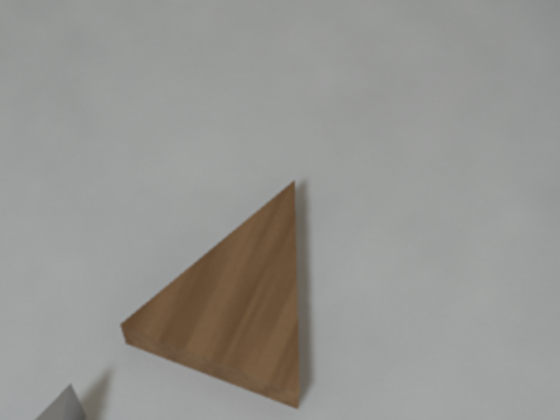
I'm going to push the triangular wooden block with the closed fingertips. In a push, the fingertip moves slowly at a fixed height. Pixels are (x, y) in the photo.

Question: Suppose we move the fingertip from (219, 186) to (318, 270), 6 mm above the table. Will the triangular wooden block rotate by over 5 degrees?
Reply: Yes.
